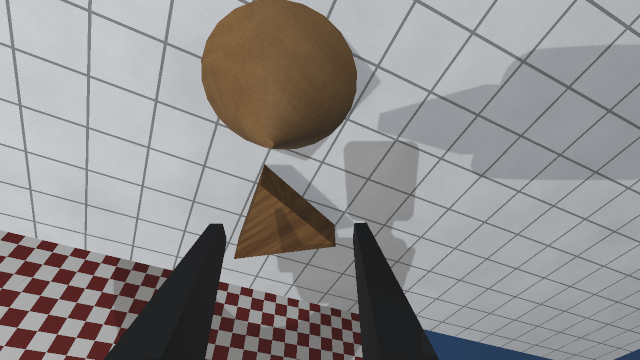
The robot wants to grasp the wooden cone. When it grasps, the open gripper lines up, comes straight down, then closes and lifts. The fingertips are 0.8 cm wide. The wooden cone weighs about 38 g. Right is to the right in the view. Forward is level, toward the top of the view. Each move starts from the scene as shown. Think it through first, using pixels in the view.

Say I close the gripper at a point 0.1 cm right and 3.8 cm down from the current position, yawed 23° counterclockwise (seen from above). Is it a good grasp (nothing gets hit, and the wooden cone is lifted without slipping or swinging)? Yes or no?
Open fingertips: (253, 176) and (343, 144)
Their height above the table: 3.2 cm
Way in: clear.
Between the pads: nothing. They close 0.4 cm to the side of it.
Answer: No

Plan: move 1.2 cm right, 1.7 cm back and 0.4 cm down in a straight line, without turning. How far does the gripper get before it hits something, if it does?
Path of the gripper's tip: (289, 230) to (325, 254)
Height above the table: 7.0 cm to 6.6 cm
Nothing is in the way.
Answer: All the way
